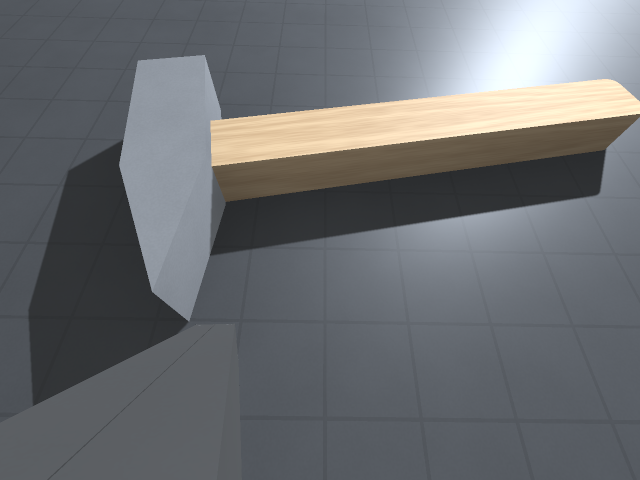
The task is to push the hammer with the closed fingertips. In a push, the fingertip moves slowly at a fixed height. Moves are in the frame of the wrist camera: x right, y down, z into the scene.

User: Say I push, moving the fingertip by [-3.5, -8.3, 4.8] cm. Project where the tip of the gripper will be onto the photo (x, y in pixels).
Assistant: [174, 119]

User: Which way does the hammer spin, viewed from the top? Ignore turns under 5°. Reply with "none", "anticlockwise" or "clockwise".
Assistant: clockwise
